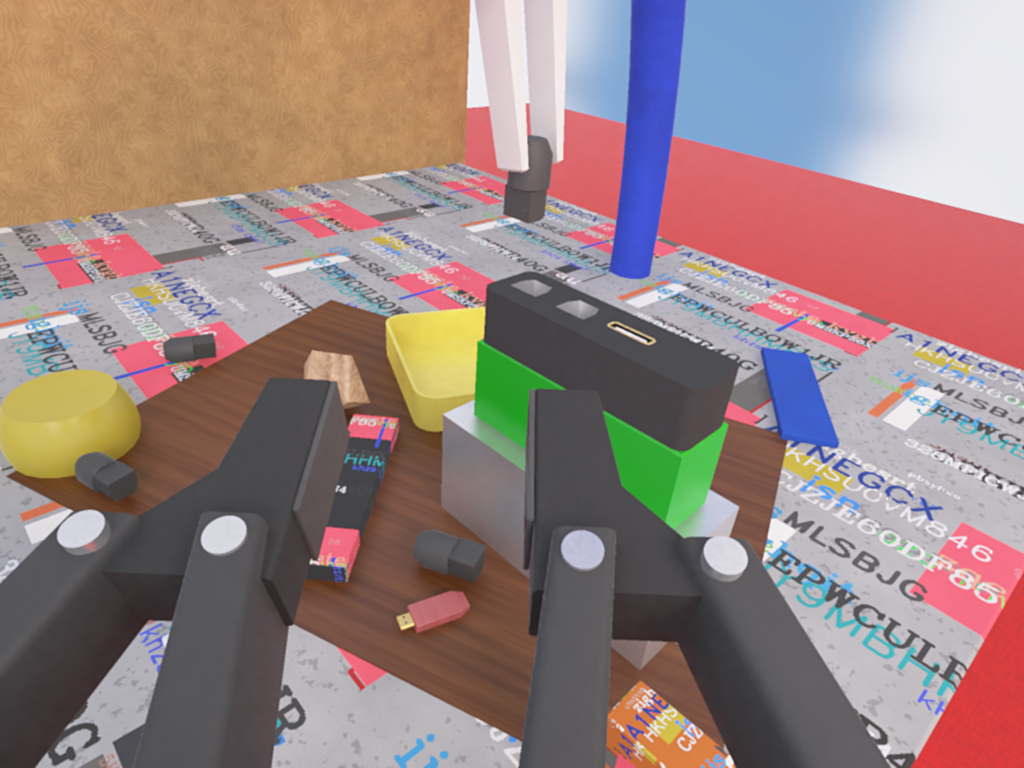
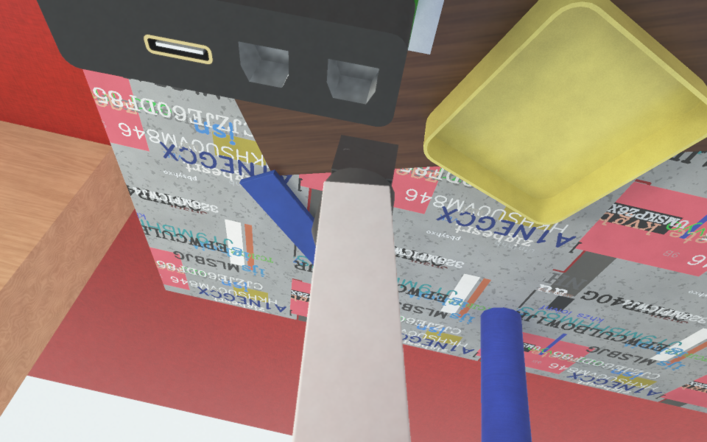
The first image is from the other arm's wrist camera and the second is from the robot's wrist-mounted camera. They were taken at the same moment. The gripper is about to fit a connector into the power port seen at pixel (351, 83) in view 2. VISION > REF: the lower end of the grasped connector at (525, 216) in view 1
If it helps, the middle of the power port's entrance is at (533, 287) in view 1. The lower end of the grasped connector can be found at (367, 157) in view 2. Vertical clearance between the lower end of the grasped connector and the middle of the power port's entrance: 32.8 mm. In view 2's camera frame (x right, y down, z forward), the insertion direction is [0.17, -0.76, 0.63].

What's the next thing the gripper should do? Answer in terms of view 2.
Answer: Shift the connector 11.1 mm left and 1.0 mm towards the camera. Then push it straight in.
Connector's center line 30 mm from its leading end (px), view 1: (531, 153)
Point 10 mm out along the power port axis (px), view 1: (534, 268)
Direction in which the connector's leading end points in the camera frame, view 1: [-0.07, 0.85, 0.53]
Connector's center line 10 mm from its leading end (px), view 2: (362, 181)
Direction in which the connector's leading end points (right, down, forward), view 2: [0.17, -0.76, 0.63]
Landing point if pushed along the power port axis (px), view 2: (381, 94)
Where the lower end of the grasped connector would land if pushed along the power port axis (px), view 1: (520, 279)
